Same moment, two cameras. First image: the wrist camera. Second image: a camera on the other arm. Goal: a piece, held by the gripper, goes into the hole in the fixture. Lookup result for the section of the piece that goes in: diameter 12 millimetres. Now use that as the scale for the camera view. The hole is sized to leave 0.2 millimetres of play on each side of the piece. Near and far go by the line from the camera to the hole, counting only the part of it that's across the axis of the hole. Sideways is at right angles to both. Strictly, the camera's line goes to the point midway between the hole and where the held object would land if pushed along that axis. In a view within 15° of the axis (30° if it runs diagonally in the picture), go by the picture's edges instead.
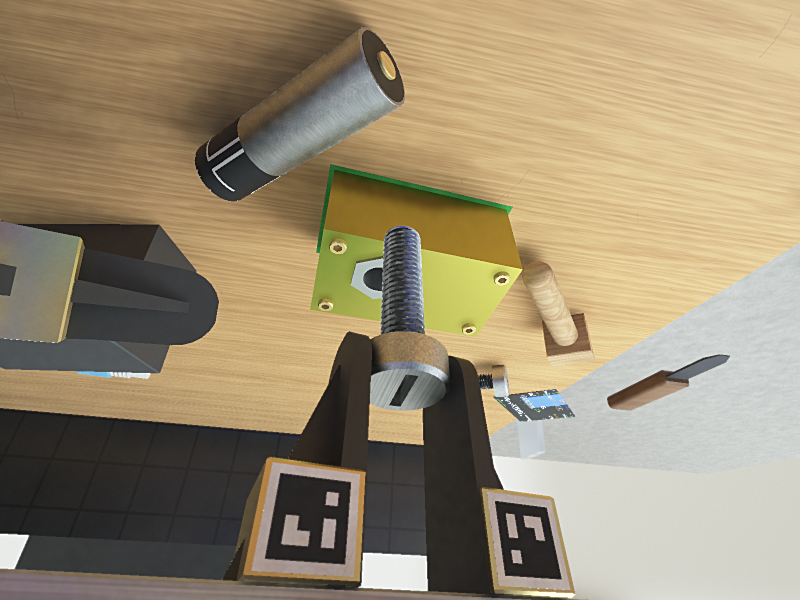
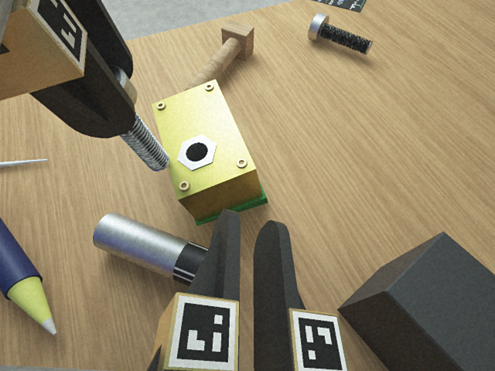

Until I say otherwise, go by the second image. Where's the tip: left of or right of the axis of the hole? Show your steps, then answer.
Tip at (159, 162), hole at (196, 151)
Gap along the axis ≈ 0.2 mm
Pushed straight in, it lands at (159, 162)
Its miss has a component of 36.6 px left
Scale that way ≈ 1.89 px/mm
Offset = 36.6 / 1.89 = 19.4 mm
Answer: Left
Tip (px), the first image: (402, 238)
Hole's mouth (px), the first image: (380, 279)
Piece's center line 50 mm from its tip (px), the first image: (402, 374)
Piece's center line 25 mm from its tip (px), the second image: (135, 134)
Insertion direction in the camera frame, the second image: [0.15, 0.44, 0.88]
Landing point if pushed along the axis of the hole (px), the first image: (402, 238)

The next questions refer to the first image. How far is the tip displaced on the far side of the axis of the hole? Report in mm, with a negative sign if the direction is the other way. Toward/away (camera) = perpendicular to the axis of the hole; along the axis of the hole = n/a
-19.5

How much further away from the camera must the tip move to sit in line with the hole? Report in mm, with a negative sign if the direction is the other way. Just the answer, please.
19.5
